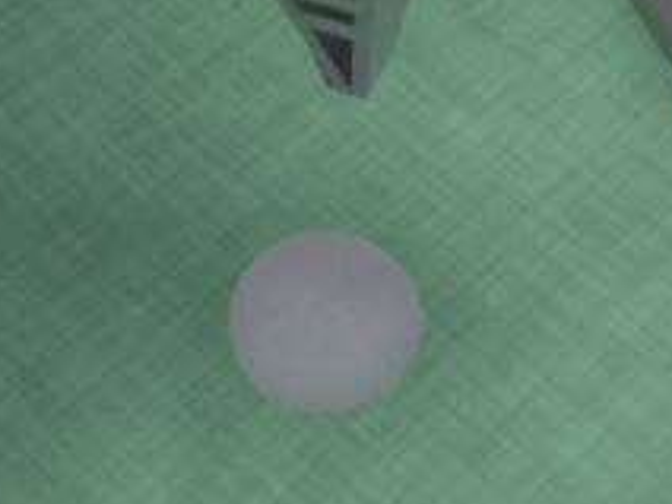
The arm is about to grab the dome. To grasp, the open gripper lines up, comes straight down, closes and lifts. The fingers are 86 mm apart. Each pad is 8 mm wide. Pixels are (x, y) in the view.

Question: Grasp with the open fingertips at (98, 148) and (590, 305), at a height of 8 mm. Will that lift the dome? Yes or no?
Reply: No
